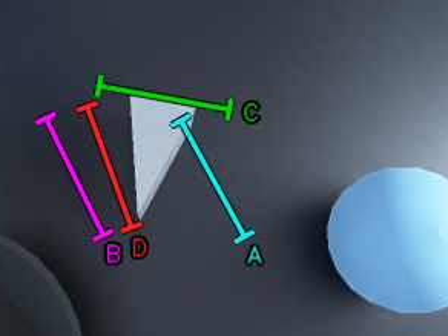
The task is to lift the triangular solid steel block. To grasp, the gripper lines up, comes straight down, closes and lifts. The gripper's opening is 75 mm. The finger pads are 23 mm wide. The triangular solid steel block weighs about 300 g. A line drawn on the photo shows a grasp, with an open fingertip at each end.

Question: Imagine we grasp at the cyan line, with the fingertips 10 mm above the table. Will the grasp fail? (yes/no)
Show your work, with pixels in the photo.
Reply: Open fingertips: (180, 120) and (244, 236)
Way in: a finger hits the triangular solid steel block at (158, 104).
Answer: yes
